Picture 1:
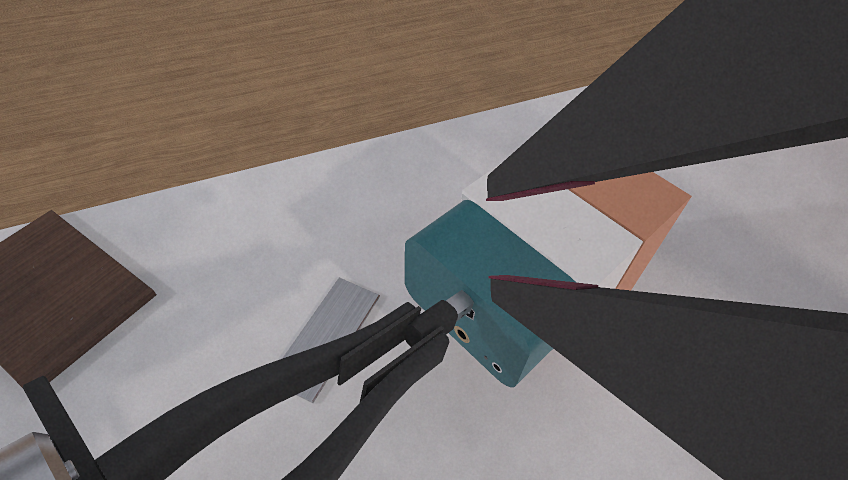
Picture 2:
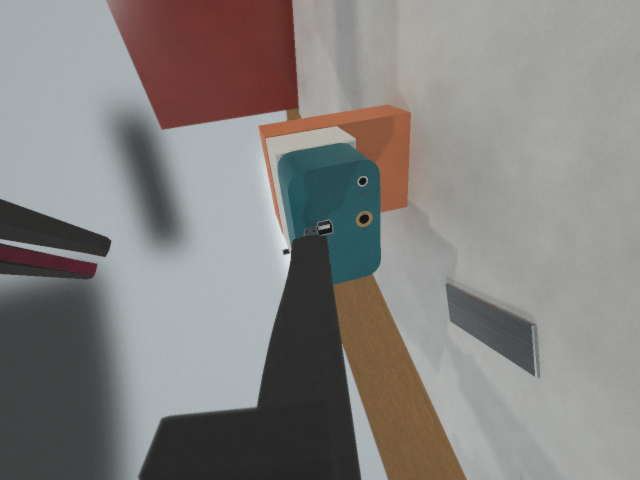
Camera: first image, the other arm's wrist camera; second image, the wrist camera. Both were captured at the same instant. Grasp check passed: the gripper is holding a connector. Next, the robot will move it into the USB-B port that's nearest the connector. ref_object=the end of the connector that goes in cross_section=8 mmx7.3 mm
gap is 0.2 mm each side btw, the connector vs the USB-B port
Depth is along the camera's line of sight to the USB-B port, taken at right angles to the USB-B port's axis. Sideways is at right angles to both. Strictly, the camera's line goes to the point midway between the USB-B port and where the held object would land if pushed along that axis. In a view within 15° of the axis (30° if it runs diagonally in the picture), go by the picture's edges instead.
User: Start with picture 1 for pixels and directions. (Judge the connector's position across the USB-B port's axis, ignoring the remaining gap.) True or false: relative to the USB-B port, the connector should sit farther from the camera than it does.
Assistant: True
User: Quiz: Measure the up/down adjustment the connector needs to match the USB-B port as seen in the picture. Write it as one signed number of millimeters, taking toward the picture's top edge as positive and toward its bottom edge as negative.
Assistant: -3 mm
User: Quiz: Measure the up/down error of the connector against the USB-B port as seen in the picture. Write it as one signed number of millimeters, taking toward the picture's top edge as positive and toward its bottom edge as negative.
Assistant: +3 mm
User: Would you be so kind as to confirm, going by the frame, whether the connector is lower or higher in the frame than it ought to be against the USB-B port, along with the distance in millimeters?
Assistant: Higher, 3 mm
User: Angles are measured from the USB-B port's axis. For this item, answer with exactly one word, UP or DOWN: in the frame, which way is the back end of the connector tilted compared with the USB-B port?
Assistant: UP
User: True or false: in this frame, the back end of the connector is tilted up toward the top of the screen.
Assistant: True
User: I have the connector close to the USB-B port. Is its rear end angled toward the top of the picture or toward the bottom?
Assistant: Top
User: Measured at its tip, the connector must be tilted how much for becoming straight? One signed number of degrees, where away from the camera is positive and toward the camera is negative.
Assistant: -13°
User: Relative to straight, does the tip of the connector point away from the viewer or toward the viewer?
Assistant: away
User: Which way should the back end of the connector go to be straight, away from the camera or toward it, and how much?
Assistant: Away from the camera, 13 degrees.
